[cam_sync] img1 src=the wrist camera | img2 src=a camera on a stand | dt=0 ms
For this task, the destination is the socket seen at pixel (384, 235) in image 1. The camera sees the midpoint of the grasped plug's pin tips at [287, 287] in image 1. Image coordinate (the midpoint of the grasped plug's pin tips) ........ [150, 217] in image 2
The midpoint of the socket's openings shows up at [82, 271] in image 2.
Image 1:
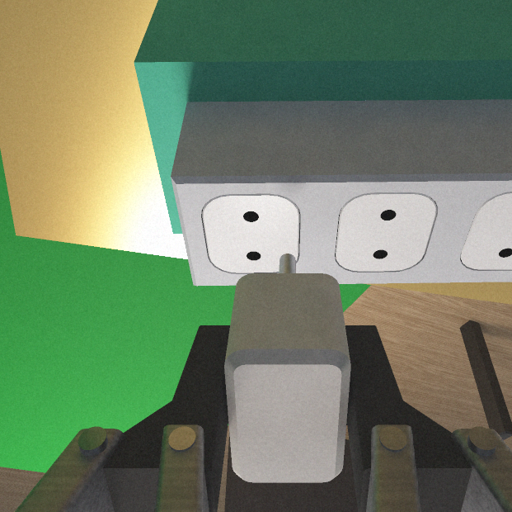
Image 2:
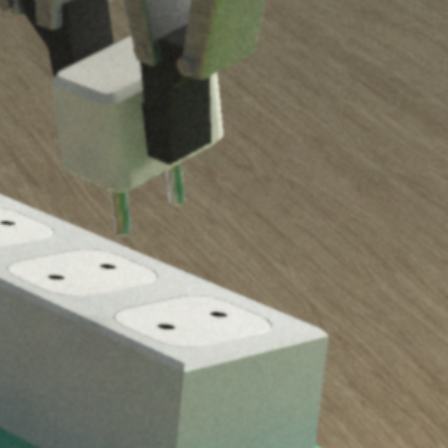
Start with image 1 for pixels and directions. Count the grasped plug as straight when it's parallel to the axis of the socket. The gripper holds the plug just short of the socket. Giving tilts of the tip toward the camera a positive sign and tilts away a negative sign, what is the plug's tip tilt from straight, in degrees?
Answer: -16°

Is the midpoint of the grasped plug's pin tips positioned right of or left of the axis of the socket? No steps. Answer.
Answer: Left

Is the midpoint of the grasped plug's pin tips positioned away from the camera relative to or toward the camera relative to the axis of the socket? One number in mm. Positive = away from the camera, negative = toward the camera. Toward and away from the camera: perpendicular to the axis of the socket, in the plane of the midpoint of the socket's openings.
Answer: -12.5

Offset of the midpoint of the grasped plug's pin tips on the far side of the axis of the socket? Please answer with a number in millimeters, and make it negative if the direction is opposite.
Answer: -12.5
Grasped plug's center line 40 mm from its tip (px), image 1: [287, 406]
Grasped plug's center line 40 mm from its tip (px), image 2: [134, 77]
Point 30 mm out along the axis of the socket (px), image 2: [91, 166]
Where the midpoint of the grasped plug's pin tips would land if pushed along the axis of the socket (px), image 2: [141, 312]
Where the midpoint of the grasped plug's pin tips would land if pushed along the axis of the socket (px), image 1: [286, 219]

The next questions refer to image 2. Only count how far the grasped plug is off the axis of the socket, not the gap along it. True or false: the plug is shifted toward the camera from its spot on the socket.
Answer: True
